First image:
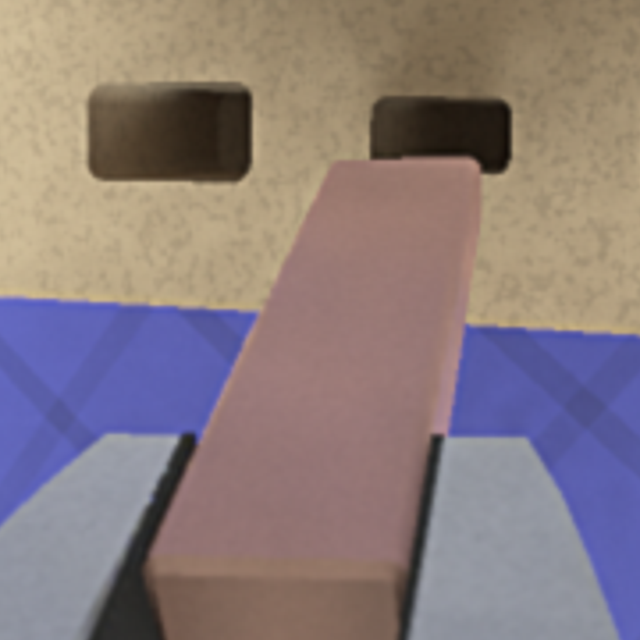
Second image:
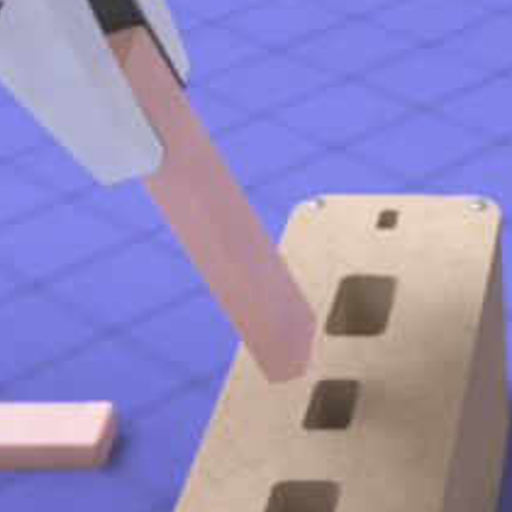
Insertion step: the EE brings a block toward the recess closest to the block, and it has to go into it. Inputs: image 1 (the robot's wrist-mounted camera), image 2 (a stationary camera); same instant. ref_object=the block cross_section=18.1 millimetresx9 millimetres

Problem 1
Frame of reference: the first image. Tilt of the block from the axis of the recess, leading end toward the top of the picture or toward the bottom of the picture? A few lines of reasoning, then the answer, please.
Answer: Leading end at [405, 192]
50 mm back along its center line: [340, 402]
If it were straight, that would be at [213, 215]
The difference has a component of 194.6 px toward the bottom of the picture
At about 11.89 px/mm, that's 194.6 / 11.89 = 16.4 mm
Its rear end leans asin(16.4 / 50) = 19° that way, so its leading end points toward the top of the picture
Answer: Up

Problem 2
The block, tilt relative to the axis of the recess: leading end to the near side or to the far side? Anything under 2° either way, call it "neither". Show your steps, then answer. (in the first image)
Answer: Leading end at [405, 192]
50 mm back along its center line: [340, 402]
If it were straight, that would be at [213, 215]
The difference has a component of 96.9 px to the near side
At about 10.79 px/mm, that's 96.9 / 10.79 = 9.0 mm
Its rear end leans asin(9.0 / 50) = 10° that way, so its leading end points to the far side
Answer: Far side

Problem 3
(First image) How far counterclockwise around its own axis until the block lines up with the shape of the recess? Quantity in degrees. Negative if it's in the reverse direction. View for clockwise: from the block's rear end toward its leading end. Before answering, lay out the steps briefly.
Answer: Across its leading end, its midline runs from [338, 192] to [474, 191]
Matched to the recess, that would run from [338, 192] to [474, 191]
So it's rolled about 0°
Answer: 0

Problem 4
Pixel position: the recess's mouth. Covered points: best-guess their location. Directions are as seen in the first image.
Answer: [439, 135]

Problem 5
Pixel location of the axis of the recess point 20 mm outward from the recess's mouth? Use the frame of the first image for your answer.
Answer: [387, 134]

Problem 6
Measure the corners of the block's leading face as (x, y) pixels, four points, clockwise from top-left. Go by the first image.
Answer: [336, 164], [473, 163], [474, 219], [340, 220]

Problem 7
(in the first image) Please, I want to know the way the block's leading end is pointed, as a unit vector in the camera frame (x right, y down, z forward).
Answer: [0.00, -0.47, 0.88]

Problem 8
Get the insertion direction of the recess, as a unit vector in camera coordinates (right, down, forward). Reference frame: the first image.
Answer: [0.20, -0.16, 0.97]

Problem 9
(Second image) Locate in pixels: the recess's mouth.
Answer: [332, 404]

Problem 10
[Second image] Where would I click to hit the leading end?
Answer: [294, 351]

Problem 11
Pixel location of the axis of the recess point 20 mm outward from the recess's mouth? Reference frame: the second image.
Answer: [324, 320]

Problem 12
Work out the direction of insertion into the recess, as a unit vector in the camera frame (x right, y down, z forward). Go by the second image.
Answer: [0.03, 0.91, 0.41]

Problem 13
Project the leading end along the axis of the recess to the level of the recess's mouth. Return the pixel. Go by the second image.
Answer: [299, 403]

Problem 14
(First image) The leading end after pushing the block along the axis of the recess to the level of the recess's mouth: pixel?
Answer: [437, 188]

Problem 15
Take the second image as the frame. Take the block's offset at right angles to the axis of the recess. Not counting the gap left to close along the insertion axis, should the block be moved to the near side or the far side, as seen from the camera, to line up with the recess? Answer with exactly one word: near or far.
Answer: near
